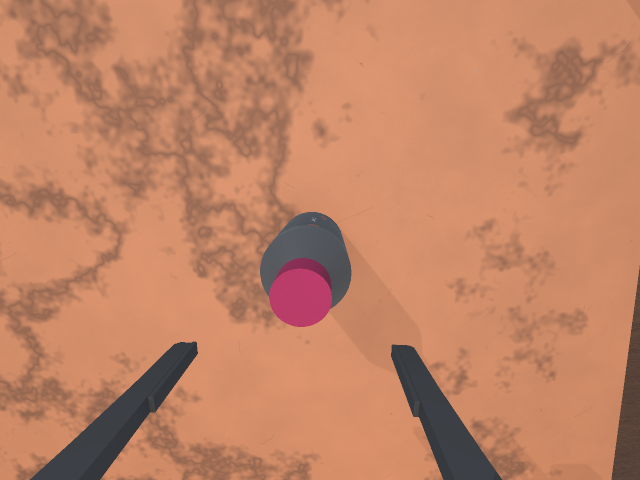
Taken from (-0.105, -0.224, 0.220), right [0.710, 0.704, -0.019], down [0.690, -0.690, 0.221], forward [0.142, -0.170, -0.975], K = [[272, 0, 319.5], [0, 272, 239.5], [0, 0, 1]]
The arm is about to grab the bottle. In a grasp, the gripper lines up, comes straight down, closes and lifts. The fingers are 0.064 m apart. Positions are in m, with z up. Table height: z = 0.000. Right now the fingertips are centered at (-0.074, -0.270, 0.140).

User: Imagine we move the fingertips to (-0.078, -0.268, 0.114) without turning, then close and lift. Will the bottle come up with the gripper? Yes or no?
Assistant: No

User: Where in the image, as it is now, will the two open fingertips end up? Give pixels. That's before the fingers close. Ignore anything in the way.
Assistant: (222, 301) and (374, 302)

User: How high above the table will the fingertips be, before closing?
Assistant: 0.114 m

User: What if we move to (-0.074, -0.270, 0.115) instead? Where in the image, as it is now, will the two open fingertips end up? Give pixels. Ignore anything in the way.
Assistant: (225, 311) and (376, 312)

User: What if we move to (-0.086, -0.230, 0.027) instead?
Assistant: (293, 204) and (384, 204)

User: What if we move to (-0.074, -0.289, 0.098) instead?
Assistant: (212, 320) and (341, 321)

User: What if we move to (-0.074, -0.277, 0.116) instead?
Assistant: (213, 322) and (365, 324)

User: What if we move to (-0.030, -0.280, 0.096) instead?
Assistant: (291, 360) and (414, 362)

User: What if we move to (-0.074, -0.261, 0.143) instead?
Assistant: (211, 334) and (414, 337)

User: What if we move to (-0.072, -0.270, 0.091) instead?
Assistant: (246, 291) and (371, 292)

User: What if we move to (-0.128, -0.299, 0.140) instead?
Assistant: (11, 296) and (208, 298)
